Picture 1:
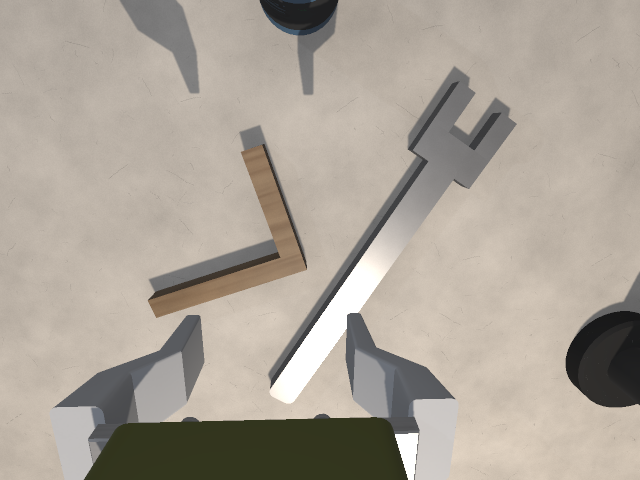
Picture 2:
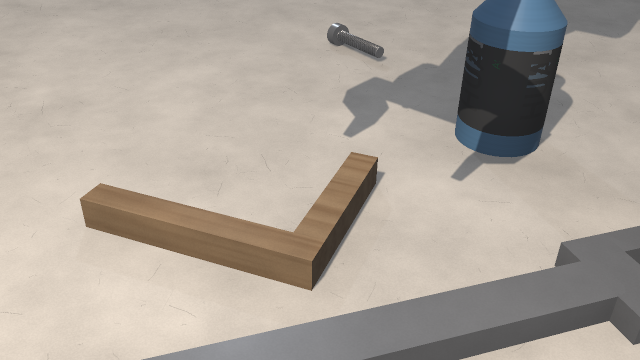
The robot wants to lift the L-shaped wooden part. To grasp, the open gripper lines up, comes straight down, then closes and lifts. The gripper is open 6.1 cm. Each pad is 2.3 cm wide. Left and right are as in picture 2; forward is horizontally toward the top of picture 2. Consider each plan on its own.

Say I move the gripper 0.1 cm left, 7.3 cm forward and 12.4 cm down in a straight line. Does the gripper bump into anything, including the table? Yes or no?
No

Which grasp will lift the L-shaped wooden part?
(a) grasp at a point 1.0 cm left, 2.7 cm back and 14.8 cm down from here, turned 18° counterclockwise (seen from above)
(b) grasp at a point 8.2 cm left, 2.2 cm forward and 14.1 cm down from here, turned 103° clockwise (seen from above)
(b)

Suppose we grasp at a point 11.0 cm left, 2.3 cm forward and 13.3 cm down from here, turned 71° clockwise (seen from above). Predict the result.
A finger catches its edge, and pushes it aside.

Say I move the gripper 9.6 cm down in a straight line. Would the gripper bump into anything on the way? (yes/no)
no

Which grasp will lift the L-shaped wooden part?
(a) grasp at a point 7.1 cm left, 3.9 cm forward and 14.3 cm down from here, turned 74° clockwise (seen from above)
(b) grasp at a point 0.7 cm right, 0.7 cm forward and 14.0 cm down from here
(b)

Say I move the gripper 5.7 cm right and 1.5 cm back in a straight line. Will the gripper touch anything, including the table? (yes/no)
no

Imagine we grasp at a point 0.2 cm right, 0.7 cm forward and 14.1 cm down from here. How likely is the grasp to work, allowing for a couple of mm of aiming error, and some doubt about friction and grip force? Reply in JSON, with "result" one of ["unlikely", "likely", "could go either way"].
{"result": "likely"}

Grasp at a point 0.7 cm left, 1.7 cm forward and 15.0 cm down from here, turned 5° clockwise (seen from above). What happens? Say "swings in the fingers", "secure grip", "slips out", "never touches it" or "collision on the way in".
secure grip

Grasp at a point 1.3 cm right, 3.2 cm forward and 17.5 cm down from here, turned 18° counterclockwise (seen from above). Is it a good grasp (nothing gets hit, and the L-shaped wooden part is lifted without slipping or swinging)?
No.
